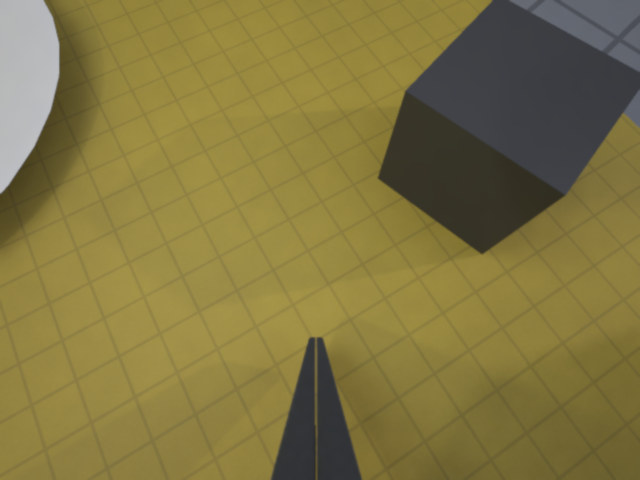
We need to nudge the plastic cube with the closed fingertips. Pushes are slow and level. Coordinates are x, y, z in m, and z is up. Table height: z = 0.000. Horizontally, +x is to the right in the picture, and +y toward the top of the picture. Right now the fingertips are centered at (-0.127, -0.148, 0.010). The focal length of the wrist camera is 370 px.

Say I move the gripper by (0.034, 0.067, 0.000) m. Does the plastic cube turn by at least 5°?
Yes.
